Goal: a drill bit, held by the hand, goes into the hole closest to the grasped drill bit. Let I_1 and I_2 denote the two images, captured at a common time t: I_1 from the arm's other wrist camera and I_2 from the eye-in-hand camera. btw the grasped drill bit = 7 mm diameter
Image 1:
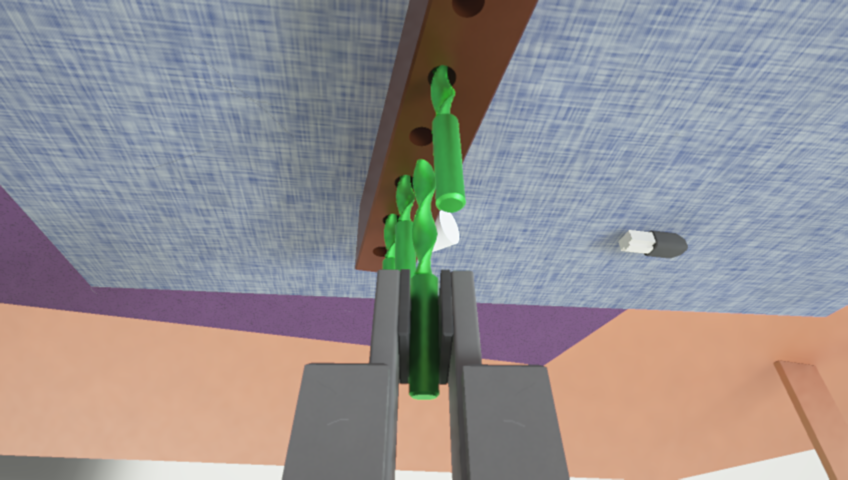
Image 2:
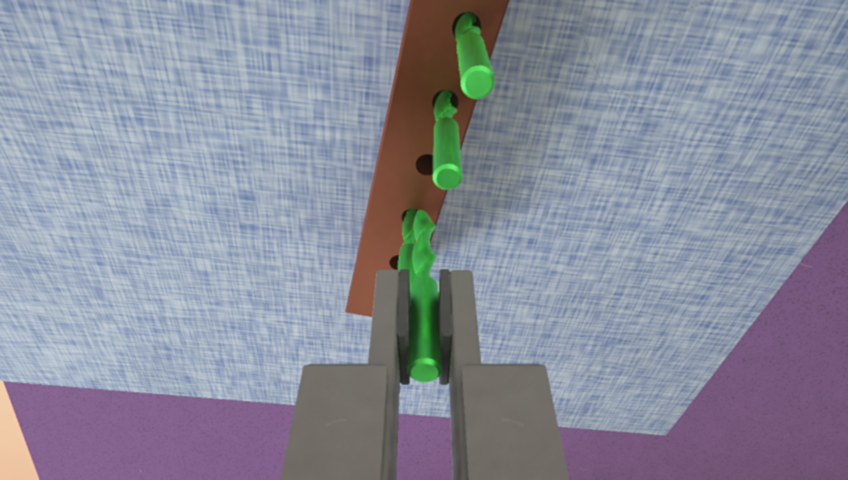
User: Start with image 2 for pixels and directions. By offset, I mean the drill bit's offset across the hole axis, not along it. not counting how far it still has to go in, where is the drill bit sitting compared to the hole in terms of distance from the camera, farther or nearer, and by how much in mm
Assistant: farther, 8 mm
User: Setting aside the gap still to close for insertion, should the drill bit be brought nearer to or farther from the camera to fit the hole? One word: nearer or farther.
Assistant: nearer
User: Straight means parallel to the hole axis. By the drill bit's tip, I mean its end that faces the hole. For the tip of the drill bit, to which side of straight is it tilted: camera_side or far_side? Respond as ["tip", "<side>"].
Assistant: ["tip", "far_side"]
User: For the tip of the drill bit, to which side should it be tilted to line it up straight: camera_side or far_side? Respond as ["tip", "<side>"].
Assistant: ["tip", "camera_side"]
